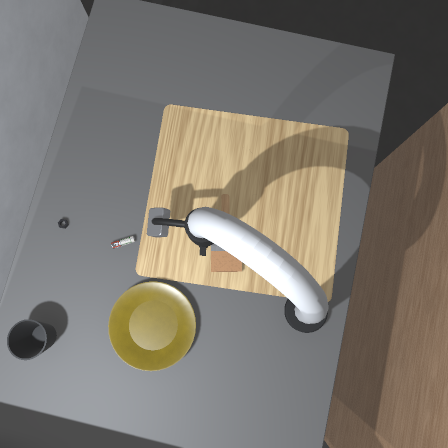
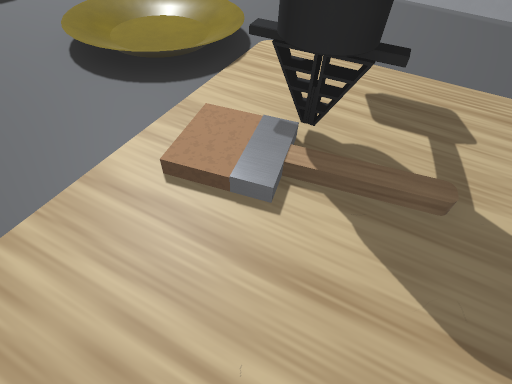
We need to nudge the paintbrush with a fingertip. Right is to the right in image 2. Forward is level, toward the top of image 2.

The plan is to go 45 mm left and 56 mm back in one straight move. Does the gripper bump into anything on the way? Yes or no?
Yes
